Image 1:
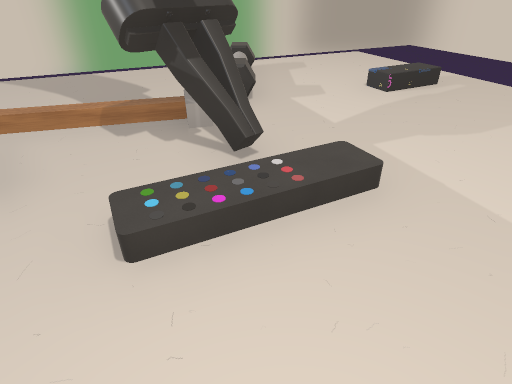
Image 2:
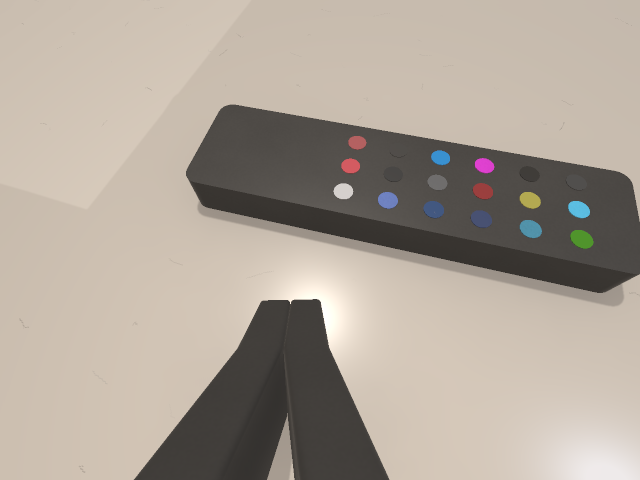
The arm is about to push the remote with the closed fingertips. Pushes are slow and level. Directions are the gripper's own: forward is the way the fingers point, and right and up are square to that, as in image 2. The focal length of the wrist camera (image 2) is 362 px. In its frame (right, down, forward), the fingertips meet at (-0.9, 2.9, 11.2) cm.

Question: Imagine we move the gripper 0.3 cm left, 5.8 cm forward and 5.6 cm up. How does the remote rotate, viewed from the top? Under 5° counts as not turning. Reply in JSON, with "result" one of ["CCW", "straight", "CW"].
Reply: {"result": "CW"}
